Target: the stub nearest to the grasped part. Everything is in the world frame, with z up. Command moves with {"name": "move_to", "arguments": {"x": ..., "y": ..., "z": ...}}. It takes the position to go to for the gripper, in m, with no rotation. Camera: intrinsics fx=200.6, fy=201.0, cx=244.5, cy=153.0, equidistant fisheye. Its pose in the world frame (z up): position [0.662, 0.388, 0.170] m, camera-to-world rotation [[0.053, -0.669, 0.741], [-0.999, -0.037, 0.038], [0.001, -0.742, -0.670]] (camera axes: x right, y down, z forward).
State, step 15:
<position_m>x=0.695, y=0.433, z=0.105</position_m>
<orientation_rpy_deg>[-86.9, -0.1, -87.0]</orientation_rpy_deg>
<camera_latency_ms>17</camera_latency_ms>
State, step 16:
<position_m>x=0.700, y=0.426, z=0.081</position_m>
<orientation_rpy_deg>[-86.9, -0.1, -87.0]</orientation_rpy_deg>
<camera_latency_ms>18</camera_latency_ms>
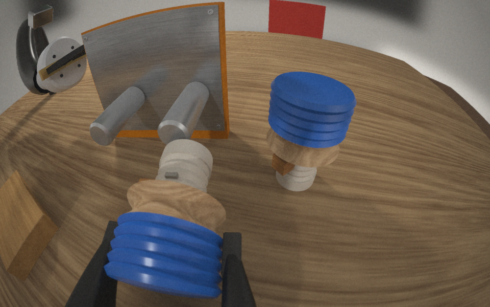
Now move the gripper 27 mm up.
{"name": "move_to", "arguments": {"x": 0.700, "y": 0.426, "z": 0.108}}

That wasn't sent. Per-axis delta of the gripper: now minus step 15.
x=0.005, y=-0.007, z=-0.024

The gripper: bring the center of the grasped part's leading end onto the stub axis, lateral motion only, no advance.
{"name": "move_to", "arguments": {"x": 0.700, "y": 0.435, "z": 0.095}}
